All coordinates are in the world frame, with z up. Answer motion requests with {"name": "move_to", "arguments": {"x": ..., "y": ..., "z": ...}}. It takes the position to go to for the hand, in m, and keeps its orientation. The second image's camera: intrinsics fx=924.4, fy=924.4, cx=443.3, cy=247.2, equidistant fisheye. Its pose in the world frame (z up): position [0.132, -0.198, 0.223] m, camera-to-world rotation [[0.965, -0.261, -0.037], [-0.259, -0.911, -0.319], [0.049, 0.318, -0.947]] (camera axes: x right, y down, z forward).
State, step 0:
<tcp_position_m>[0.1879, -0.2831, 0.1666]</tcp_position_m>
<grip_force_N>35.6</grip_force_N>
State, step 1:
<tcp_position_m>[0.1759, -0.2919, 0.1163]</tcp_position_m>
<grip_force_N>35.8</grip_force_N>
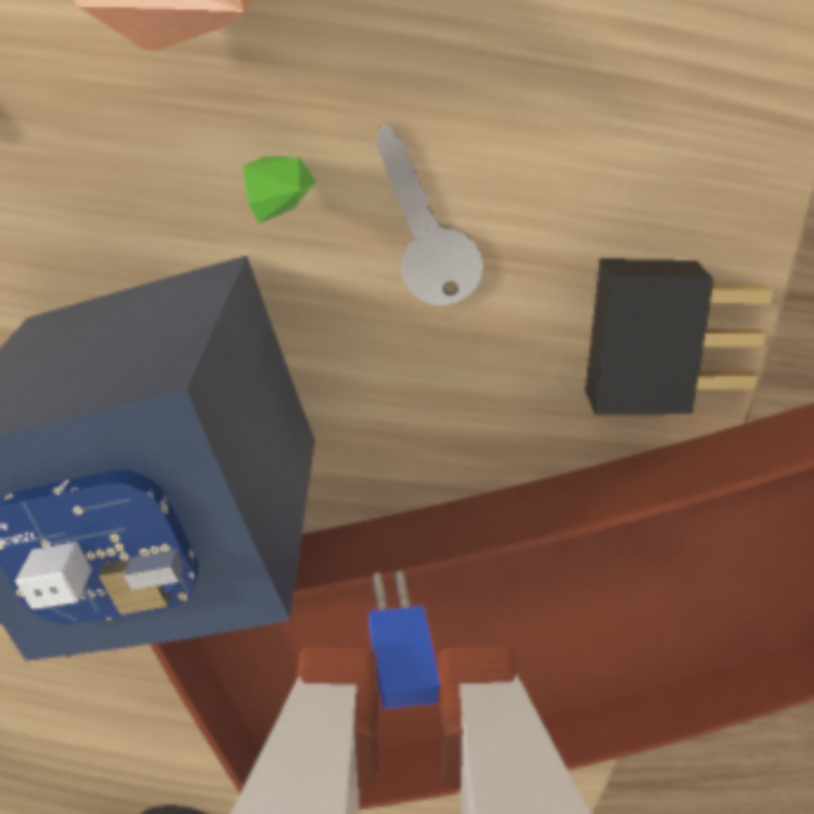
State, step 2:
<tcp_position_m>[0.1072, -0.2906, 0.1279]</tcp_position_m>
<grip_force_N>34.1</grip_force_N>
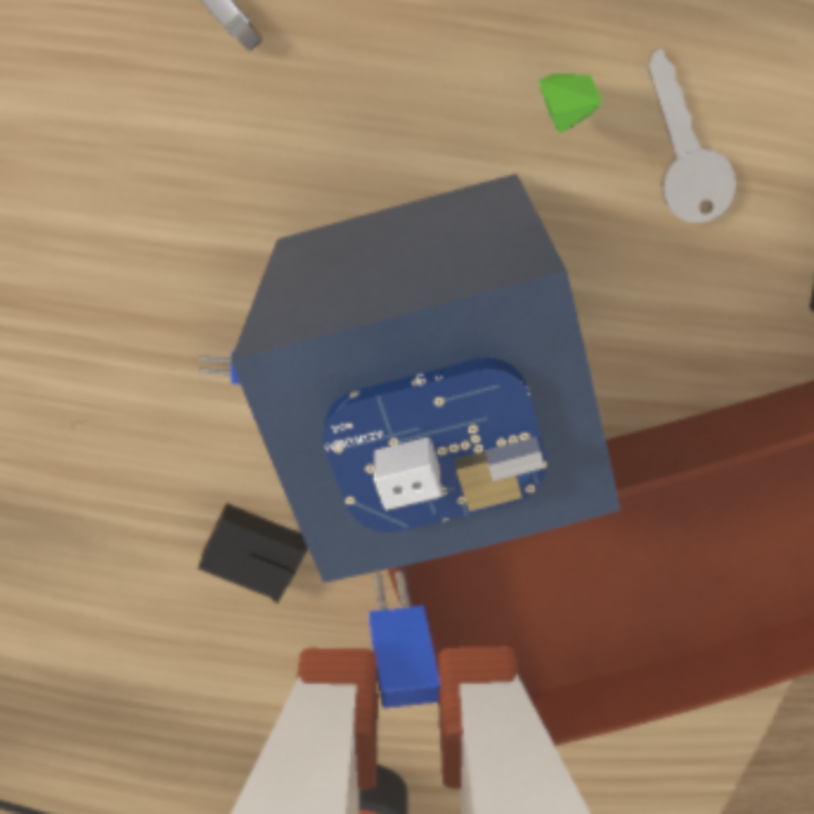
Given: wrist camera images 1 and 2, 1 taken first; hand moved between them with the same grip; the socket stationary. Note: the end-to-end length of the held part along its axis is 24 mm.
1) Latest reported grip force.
34.1 N
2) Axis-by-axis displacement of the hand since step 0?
[-0.0807, -0.0075, -0.0387]
